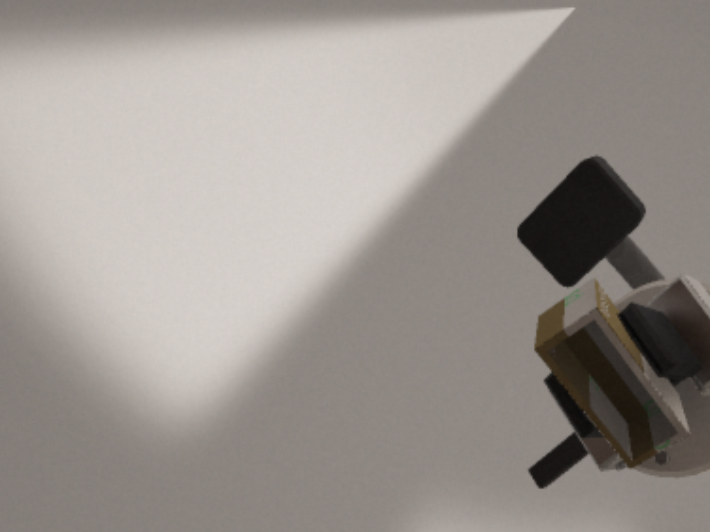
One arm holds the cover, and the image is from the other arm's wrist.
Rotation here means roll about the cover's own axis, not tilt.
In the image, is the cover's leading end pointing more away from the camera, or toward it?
Toward
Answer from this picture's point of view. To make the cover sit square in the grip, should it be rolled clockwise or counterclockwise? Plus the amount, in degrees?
Counterclockwise, 9 degrees
